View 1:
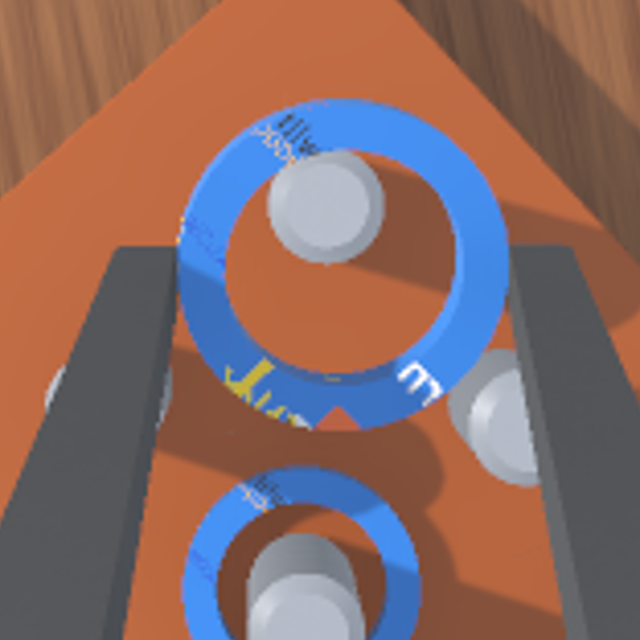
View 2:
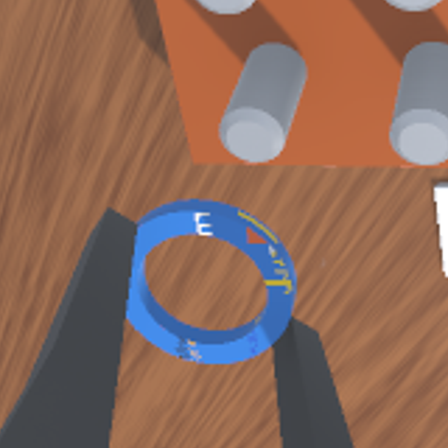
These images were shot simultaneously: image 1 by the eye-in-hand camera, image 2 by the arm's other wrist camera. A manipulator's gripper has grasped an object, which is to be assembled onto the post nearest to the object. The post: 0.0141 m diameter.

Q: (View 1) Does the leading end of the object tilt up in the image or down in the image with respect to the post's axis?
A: up

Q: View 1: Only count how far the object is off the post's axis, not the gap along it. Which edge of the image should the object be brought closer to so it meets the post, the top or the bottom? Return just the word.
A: top

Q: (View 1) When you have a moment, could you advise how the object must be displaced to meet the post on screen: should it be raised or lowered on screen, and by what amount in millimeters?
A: Raised, 4.5 mm

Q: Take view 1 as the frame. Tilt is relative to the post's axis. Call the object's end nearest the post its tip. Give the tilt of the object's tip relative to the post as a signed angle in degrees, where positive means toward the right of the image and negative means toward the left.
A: -4°
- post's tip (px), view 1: (327, 205)
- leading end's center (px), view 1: (340, 259)
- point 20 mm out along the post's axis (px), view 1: (333, 208)
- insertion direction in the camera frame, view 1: [-0.03, 0.06, 1.00]
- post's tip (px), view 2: (249, 141)
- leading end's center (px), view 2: (207, 277)
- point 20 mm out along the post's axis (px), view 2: (226, 202)
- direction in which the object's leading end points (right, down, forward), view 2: [0.22, -0.46, 0.86]
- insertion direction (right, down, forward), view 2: [0.26, -0.61, 0.75]
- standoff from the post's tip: 44.2 mm
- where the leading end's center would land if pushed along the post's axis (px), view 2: (262, 129)
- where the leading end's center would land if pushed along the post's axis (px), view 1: (324, 243)
